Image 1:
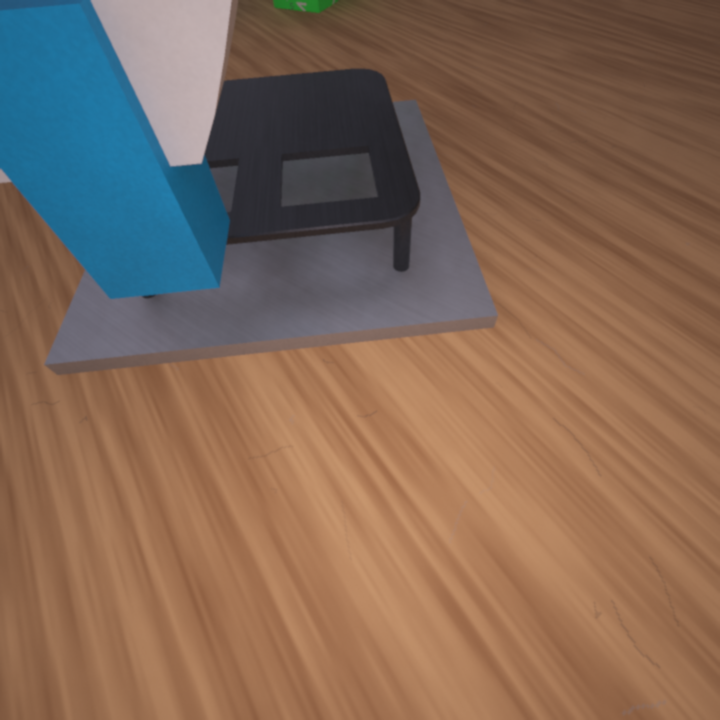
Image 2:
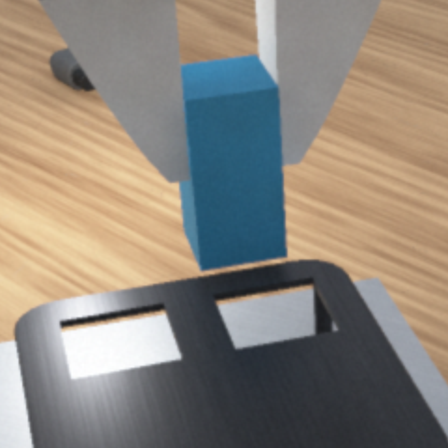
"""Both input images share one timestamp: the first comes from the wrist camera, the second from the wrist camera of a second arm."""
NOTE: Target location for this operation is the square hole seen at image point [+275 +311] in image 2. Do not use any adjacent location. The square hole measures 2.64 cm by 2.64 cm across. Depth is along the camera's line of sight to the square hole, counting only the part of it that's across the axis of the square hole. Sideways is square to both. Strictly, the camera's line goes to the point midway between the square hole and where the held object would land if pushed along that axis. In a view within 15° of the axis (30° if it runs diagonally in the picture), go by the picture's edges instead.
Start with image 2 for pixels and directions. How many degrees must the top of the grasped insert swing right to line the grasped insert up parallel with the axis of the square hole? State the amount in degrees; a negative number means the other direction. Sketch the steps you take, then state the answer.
Lower end at (234, 243)
30 mm back along its center line: (226, 139)
If it were straight, that would be at (226, 139)
The difference has a component of 0.0 px left
At about 3.95 px/mm, that's 0.0 / 3.95 = 0.0 mm
Its top leans asin(0.0 / 30) = 0° that way
=> 0
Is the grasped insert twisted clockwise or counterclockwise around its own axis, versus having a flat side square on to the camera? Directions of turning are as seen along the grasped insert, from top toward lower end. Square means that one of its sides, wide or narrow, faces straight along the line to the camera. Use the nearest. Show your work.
Across its lower end, its midline runs from (192, 250) to (276, 237)
Square to the camera, that would run from (191, 247) to (277, 240)
So it's rolled about 11° counterclockwise
=> counterclockwise
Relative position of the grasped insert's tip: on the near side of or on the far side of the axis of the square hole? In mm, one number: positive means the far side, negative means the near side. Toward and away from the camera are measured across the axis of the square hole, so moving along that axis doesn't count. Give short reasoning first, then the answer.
Image 2: lower end at (234, 243), square hole at (275, 311)
Image 1: lower end at (174, 256), square hole at (188, 187)
Let g be the gap along the axis, d the offset away from image 2's camera, and s the offset to the right in image 2
s ≈ -9.4 mm
In image 2 it looks 18.6 mm out along the axis: 0.85 g + 0.53 d + 0.01 s = 18.6
In image 1 it looks -12.5 mm out along the axis: 0.88 g - 0.4 d + 0.26 s = -12.5
Solving: g = 2.7 mm, d = 31.0 mm
=> 31.0
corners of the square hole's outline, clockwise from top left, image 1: (150, 166), (239, 158), (231, 211), (129, 221)
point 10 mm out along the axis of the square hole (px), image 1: (172, 152)
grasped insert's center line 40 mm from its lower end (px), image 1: (53, 46)
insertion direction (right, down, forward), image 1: [0.04, 0.57, 0.82]
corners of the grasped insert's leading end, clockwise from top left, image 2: (183, 231), (266, 217), (287, 257), (200, 271)
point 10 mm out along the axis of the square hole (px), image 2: (273, 276)
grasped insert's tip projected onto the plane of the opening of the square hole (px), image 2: (235, 252)
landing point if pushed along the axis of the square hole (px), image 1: (179, 265)
